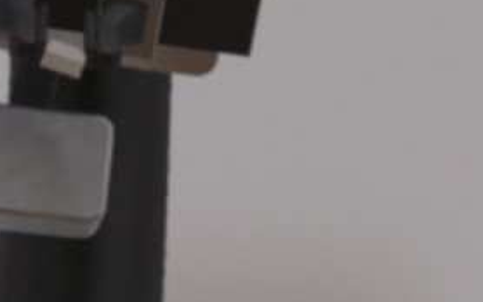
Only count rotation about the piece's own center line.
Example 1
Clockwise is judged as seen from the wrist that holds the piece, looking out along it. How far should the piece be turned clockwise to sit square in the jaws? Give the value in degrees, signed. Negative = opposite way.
11.4

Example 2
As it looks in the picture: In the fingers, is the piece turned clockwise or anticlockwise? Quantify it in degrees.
11.4° clockwise

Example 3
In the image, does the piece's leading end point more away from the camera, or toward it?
toward
